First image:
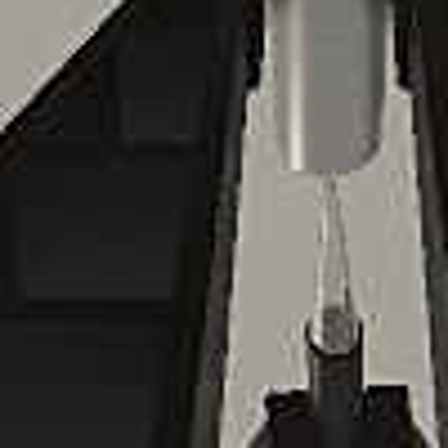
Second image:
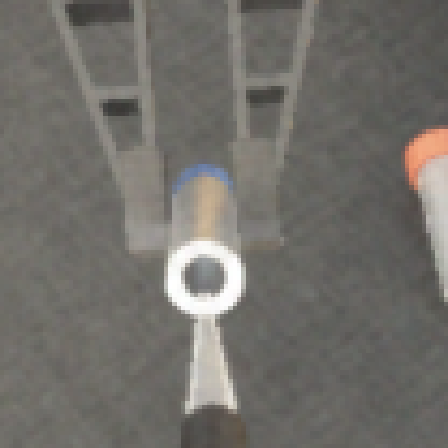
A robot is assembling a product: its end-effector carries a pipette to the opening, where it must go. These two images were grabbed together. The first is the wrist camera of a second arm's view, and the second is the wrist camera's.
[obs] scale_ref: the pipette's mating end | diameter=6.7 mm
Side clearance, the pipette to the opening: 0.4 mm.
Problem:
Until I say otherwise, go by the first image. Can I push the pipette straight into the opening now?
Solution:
Not yet. Tilt the pipette's tail end 3.8° toward the viewer, pivoting on its tip. Then guide it straight in.
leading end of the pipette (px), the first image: [329, 182]
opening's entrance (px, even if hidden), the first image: [328, 129]
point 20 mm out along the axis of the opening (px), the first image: [328, 220]
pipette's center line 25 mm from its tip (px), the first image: [332, 271]
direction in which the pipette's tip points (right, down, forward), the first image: [-0.02, -0.60, -0.80]
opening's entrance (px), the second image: [204, 278]
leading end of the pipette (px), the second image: [204, 296]
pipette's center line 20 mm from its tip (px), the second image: [207, 348]
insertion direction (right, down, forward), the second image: [-0.03, -0.45, 0.89]
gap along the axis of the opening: 1.1 cm
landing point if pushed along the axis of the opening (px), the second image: [204, 276]
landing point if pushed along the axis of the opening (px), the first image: [329, 133]
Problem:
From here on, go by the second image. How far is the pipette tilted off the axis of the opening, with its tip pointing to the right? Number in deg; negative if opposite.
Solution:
-1.2
